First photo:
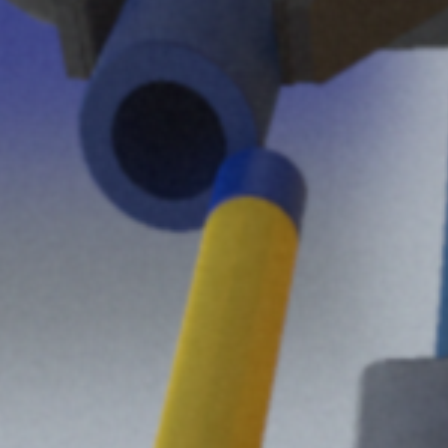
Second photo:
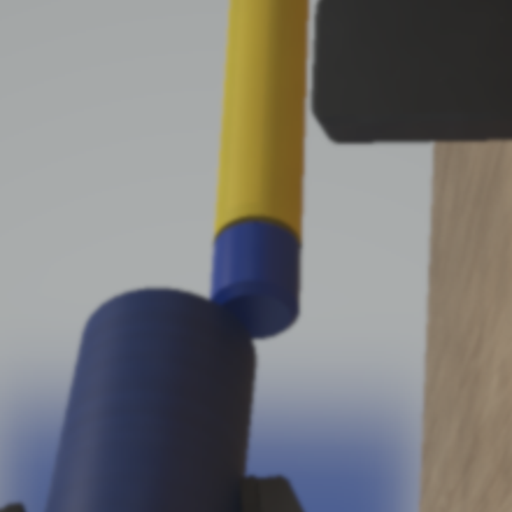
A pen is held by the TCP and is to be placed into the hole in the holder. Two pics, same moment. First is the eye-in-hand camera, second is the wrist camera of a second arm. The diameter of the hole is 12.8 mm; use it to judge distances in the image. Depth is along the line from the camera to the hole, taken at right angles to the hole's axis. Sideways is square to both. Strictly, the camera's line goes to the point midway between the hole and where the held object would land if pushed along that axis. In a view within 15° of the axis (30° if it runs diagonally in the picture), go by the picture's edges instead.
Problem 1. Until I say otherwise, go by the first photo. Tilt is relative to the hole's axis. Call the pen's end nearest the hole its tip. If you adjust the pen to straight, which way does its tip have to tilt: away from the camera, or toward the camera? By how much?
Away from the camera, 9.0 degrees

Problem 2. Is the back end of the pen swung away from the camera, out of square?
Yes
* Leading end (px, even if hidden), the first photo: (262, 185)
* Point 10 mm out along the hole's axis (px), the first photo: (153, 183)
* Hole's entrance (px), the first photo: (168, 142)
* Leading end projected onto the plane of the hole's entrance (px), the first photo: (263, 182)
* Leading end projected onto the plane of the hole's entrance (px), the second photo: (253, 322)
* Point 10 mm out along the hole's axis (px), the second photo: (178, 291)
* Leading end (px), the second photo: (254, 317)
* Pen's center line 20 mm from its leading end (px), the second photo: (260, 177)
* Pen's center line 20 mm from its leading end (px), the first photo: (238, 302)

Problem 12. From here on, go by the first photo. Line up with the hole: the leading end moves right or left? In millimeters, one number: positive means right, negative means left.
-11.0

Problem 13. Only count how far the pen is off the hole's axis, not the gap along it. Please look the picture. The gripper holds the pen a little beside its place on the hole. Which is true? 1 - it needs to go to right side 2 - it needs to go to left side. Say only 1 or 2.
2
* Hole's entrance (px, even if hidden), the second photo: (169, 353)

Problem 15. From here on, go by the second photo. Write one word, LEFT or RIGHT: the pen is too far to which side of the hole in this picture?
RIGHT

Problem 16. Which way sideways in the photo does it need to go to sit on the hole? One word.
left
